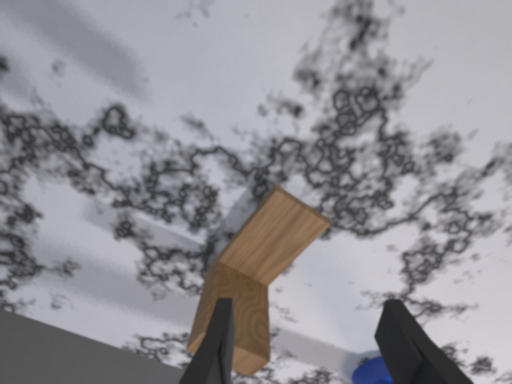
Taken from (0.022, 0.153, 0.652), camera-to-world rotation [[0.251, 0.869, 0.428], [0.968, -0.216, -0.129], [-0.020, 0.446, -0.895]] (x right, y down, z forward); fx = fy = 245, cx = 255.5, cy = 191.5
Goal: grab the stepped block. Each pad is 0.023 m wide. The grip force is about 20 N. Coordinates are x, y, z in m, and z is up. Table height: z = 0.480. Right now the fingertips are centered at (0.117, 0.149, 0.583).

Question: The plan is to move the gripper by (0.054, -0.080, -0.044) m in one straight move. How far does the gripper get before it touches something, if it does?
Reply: About 0.092 m
